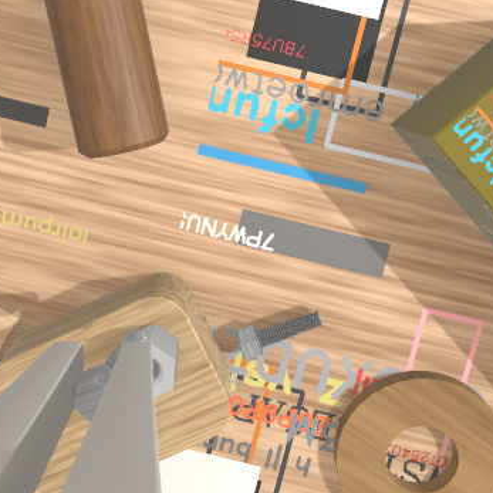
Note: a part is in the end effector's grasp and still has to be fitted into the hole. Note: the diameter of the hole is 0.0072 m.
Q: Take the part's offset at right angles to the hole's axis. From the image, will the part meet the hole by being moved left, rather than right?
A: No

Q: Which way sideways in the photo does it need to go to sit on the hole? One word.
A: right

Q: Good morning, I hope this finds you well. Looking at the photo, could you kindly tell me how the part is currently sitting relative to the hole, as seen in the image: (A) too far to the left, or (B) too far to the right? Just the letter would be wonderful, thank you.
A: A

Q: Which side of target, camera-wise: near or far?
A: Near.

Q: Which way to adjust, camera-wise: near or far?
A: Far.

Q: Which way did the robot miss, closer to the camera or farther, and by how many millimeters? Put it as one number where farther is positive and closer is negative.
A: -11.0 mm

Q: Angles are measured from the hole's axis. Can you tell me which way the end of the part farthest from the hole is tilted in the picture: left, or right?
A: Left

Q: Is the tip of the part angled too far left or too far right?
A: Too far right
